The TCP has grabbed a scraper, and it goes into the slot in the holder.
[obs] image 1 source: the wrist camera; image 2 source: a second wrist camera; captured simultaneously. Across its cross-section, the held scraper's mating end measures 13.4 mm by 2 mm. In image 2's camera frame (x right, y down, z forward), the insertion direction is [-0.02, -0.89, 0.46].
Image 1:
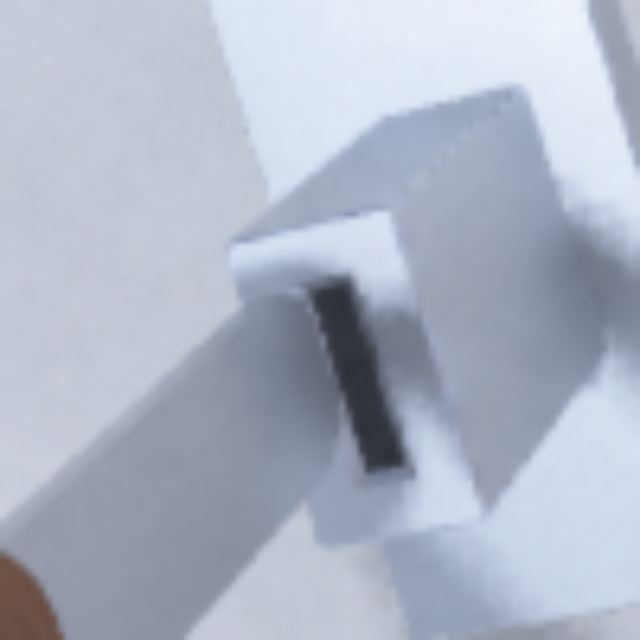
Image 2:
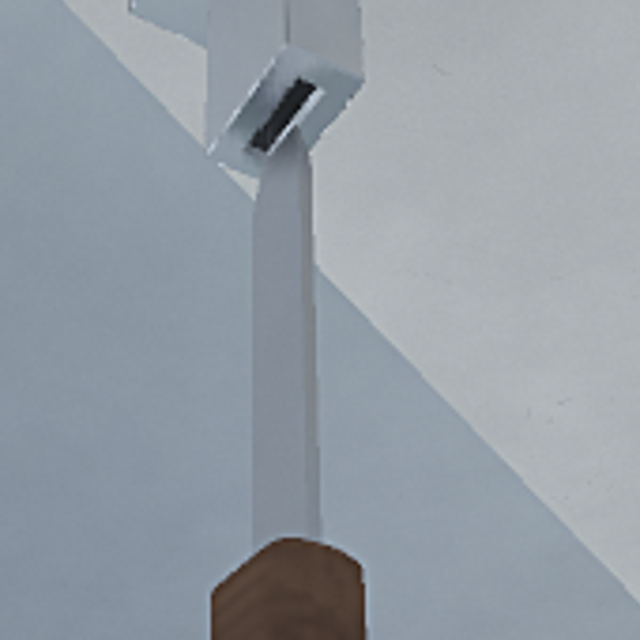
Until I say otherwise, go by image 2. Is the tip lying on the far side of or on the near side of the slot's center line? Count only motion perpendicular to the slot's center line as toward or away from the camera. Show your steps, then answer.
Image 2: tip at (280, 146), slot at (282, 121)
Image 1: tip at (318, 356), slot at (353, 381)
Let g be the gap along the axis, d the offset away from image 2's camera, and s the offset to the right in image 2
s ≈ -0.3 mm
In image 2 it looks 3.5 mm out along the axis: 0.69 g + 0.72 d = 3.5
In image 1 it looks -3.1 mm across the axis (right is positive): -1.0 d - 0.03 s = -3.1
Solving: g = 1.8 mm, d = 3.1 mm
Final answer: far side

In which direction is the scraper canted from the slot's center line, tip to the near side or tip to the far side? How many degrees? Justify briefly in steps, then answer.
If it were straight, the scraper would be seen about 45° from end-on
It's seen about 45° from end-on
Its tail end leans 45 - 45 = 0°
Final answer: 0°

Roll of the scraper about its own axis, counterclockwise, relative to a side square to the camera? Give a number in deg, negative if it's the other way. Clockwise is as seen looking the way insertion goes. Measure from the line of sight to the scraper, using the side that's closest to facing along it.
-31

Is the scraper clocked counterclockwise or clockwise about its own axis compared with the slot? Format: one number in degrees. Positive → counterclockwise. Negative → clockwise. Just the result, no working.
0
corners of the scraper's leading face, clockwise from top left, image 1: (293, 299), (306, 296), (343, 413), (330, 416)
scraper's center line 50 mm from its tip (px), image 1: (95, 582)
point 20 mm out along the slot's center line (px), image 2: (284, 227)
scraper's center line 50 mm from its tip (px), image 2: (284, 432)
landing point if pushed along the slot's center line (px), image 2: (280, 137)
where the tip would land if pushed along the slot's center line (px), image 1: (324, 350)
